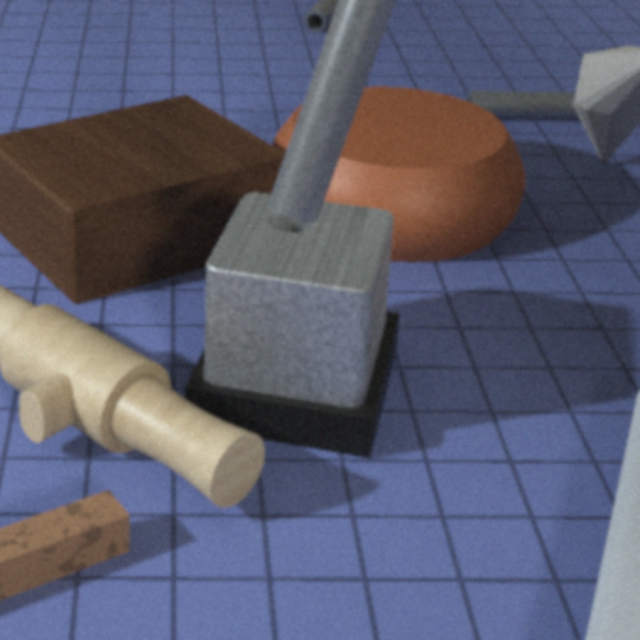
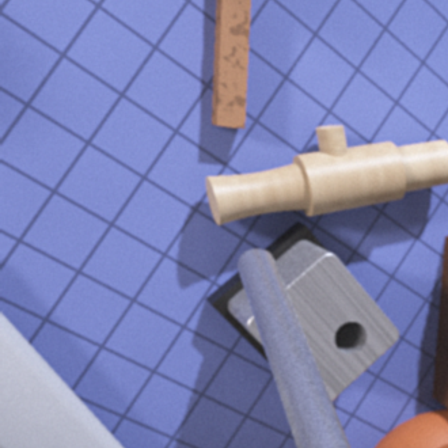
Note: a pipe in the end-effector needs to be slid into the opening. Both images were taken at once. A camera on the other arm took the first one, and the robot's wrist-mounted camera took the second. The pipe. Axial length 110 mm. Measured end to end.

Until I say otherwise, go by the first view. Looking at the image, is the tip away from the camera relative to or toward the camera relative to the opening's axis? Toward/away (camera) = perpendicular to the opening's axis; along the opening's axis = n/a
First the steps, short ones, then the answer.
The first view: tip at [292, 211], opening at [292, 221]
The second view: tip at [256, 264], opening at [350, 337]
Let g be the gap along the axis, d the offset away from the first view's camera, and s the offset to the right in the first view
s ≈ 0.0 mm
In the first view it looks 1.4 mm out along the axis: 0.89 g + 0.45 d = 1.4
In the second view it looks -26.9 mm out along the axis: 0.41 g + 0.91 d - 0.02 s = -26.9
Solving: g = 21.4 mm, d = -39.2 mm
So: Toward
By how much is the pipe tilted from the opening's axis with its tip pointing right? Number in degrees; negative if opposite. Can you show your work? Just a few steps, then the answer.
Tip at [292, 211]
30 mm back along its center line: [355, 33]
If it were straight, that would be at [301, 30]
The difference has a component of 54.3 px right
At about 6.7 px/mm, that's 54.3 / 6.7 = 8.1 mm
Its rear end leans asin(8.1 / 30) = 16° that way, so its tip points left
So: -16
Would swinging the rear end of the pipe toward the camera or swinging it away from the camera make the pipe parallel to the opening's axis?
Toward
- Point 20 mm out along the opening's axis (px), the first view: [296, 124]
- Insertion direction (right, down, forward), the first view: [-0.01, 0.93, 0.38]
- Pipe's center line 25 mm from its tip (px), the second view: [277, 321]
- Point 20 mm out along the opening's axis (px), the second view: [377, 356]
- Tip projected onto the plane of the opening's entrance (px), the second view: [235, 249]
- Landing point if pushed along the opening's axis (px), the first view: [286, 328]
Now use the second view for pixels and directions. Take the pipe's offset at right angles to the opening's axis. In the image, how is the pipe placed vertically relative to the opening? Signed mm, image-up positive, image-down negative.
+27.5 mm
